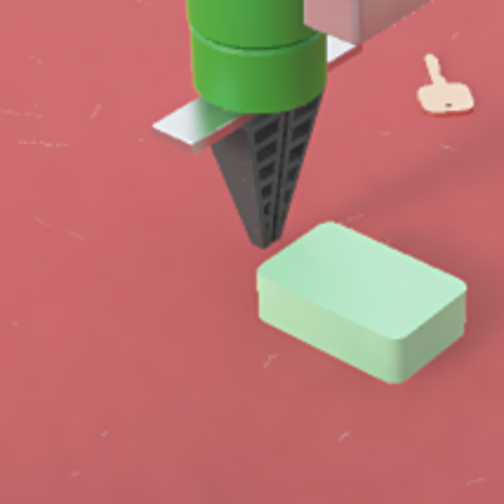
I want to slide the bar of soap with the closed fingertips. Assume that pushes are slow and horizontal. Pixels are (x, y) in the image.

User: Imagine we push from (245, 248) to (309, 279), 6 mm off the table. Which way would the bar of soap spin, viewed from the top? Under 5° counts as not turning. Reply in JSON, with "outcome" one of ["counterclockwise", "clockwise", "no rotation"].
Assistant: {"outcome": "no rotation"}
